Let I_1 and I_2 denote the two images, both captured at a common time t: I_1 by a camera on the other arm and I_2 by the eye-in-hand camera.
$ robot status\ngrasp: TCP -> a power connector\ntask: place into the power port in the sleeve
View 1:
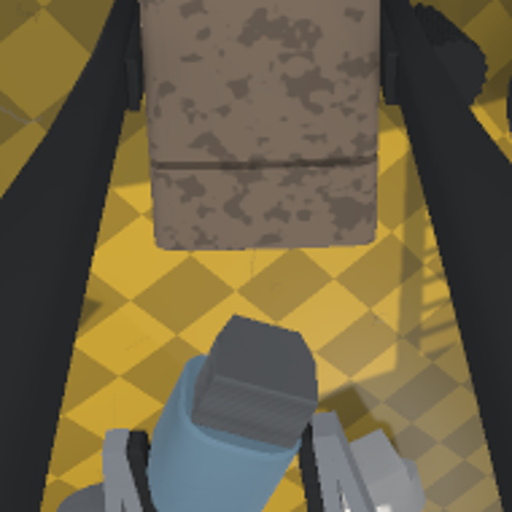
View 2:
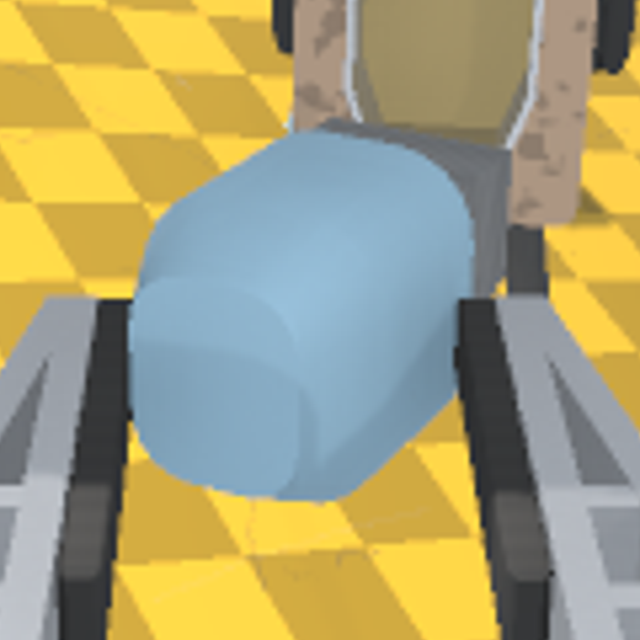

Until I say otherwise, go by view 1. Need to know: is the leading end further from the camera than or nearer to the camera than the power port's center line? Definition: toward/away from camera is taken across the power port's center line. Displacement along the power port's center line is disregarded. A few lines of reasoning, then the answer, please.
View 1: leading end at (267, 354), power port at (264, 192)
View 2: leading end at (418, 231), power port at (440, 75)
Let g be the gap along the axis, d the offset away from view 1's camera, and s the offset to the right in view 1
s ≈ 0.0 mm
In view 1 it looks 21.9 mm out along the axis: 0.86 g - 0.51 d = 21.9
In view 2 it looks 10.8 mm out along the axis: 0.32 g + 0.94 d - 0.1 s = 10.8
Solving: g = 26.9 mm, d = 2.3 mm
So: further
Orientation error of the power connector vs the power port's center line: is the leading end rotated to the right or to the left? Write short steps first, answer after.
Leading end at (267, 354)
20 mm back along its center line: (215, 454)
If it were straight, that would be at (269, 460)
The difference has a component of 54.4 px to the left
At about 7.35 px/mm, that's 54.4 / 7.35 = 7.4 mm
Its back end leans asin(7.4 / 20) = 22° that way, so its leading end points to the right
So: right
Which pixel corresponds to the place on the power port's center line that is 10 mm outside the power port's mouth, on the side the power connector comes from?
(265, 261)
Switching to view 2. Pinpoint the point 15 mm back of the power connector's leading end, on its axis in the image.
(319, 307)
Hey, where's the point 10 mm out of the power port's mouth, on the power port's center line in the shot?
(433, 117)
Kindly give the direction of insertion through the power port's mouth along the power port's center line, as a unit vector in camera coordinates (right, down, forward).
[0.12, -0.50, 0.86]
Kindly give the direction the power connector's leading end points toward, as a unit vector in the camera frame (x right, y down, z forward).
[0.48, -0.43, 0.76]
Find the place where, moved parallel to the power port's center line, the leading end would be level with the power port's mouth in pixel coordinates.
(438, 104)
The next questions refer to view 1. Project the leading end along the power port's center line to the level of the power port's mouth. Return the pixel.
(264, 182)
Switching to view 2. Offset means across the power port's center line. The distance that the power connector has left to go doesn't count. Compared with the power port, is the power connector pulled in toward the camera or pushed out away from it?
Pushed out
